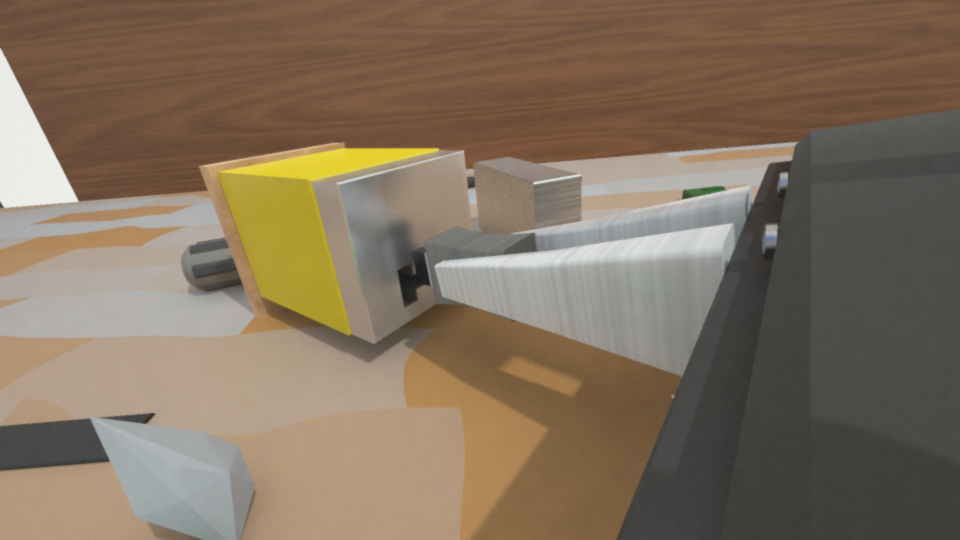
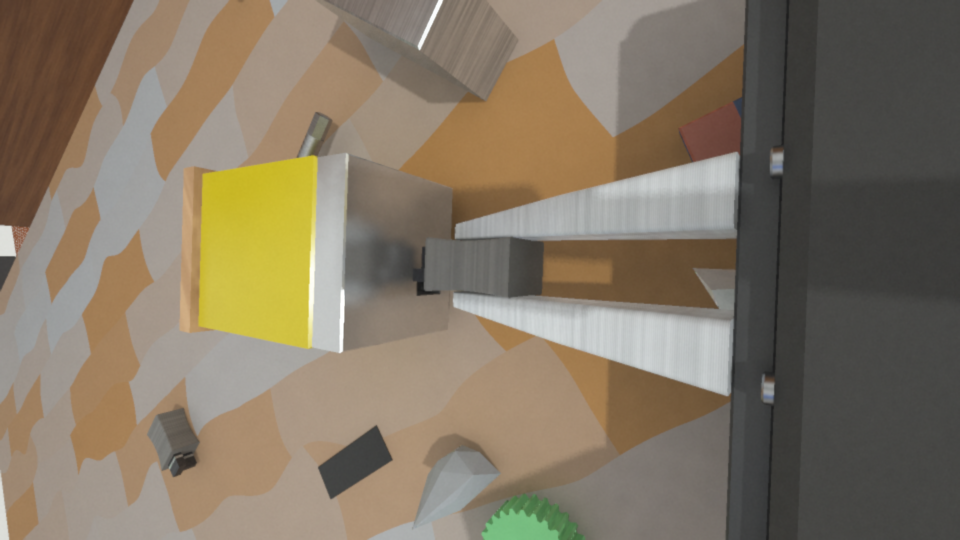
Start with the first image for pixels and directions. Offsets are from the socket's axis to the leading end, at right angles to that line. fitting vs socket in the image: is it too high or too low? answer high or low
high

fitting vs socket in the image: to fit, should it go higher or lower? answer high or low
low
